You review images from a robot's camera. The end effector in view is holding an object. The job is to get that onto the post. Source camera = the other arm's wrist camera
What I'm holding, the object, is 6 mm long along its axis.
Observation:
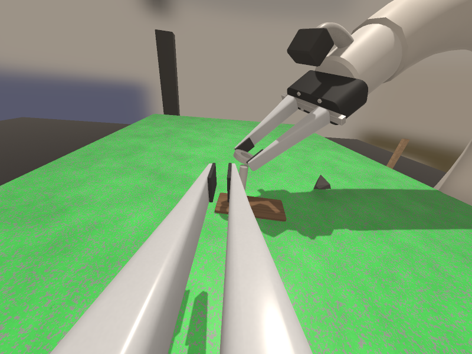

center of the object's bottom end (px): (244, 159)
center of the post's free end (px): (244, 166)
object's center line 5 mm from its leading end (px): (245, 156)
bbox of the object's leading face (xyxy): [233, 153, 254, 165]
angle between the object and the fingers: 33.6°
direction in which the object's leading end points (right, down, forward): [-0.39, 0.81, 0.44]
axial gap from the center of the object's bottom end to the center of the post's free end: 10.7 mm
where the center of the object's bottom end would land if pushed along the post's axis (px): (243, 167)

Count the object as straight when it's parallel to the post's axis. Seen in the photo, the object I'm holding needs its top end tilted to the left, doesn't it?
Yes

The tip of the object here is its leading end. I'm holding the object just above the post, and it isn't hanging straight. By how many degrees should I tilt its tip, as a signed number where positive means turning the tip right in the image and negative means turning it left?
17.9°

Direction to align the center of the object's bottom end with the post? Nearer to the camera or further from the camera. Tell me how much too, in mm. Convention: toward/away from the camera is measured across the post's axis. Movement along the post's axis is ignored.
Hard to tell from this view: somewhere between 4.0 mm nearer and 10.0 mm further. I'd look again from closer, or from another side.
